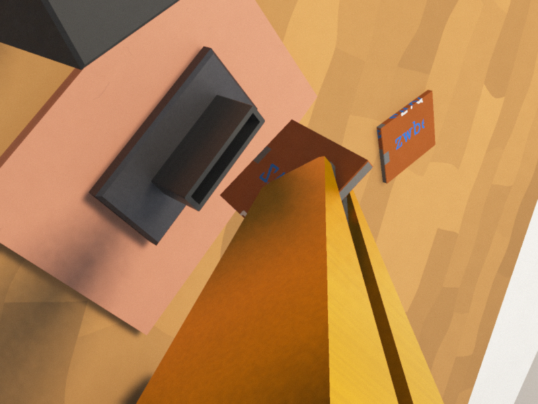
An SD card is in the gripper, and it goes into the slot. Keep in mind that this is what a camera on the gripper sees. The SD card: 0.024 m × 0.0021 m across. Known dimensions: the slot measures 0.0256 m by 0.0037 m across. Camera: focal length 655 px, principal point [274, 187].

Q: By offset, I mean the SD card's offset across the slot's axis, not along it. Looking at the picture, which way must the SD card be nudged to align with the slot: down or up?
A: Down

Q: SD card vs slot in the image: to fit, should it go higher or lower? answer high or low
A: low

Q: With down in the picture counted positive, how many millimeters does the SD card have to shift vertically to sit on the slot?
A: 2.4 mm

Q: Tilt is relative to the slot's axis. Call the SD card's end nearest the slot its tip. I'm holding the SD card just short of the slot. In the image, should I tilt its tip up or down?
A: Down

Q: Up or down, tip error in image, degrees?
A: Up 8°

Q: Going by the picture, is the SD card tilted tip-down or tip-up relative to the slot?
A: tip-up

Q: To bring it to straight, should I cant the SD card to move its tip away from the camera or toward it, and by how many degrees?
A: Tip toward the camera, 16°
